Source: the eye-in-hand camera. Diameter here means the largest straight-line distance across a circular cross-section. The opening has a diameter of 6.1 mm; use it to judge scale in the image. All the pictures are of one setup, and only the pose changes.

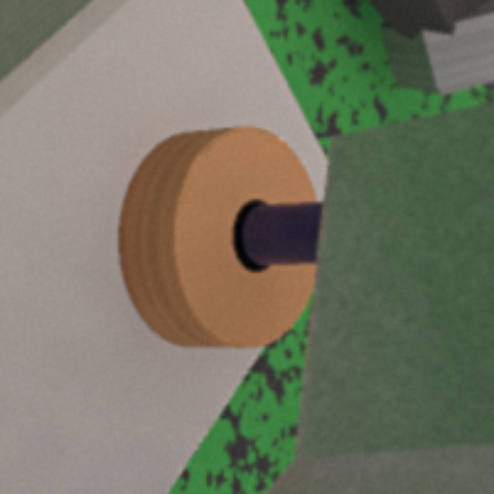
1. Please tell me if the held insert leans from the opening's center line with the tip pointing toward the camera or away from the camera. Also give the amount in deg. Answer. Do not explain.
0 deg

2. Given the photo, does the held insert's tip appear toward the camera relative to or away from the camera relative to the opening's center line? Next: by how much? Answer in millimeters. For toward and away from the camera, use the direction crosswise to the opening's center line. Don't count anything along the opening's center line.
Toward, 0.2 mm

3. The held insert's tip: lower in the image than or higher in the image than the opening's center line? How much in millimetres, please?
Higher, 0.1 mm

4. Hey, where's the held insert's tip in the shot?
(262, 234)

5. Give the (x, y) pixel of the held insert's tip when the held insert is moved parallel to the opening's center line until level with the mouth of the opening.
(255, 235)

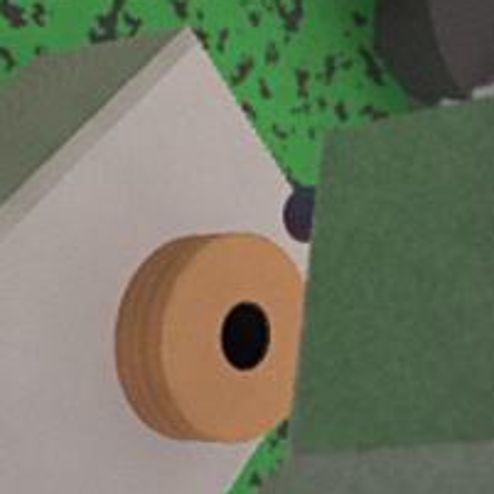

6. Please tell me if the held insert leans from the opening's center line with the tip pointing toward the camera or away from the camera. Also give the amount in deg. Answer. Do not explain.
Away, 8 deg

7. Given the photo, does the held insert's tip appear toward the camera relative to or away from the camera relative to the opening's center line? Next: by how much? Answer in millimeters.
Away, 0.8 mm

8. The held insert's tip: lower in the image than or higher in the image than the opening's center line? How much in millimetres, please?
Higher, 11.3 mm

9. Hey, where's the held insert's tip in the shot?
(304, 214)

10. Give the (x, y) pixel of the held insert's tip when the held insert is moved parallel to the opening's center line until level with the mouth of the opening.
(250, 218)
